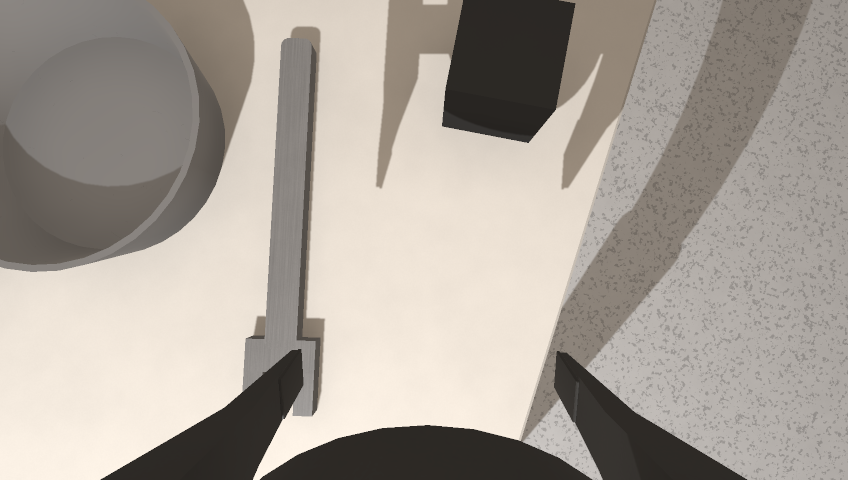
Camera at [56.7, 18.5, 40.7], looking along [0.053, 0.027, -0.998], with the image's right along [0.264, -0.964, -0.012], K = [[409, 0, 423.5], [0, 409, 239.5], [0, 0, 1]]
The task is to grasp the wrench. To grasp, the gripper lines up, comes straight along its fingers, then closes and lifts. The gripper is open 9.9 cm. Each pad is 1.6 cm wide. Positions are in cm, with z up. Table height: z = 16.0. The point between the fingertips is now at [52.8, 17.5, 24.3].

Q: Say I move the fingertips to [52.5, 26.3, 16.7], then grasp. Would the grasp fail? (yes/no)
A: no

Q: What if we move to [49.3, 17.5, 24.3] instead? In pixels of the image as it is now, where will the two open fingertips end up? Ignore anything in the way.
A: [277, 453] and [532, 456]

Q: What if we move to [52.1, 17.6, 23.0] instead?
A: [305, 373] and [538, 375]
